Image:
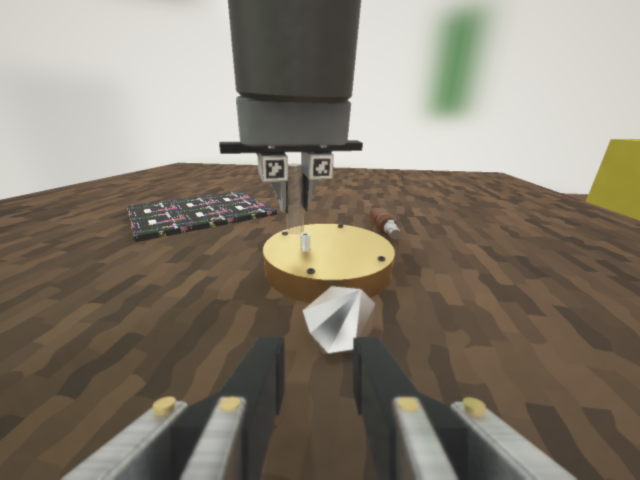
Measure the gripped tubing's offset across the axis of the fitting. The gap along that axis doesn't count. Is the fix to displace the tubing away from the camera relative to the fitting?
Yes
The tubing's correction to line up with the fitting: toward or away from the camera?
Away
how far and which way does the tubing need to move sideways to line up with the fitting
7.9 mm right
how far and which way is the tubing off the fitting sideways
7.9 mm left
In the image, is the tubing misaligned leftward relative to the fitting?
Yes
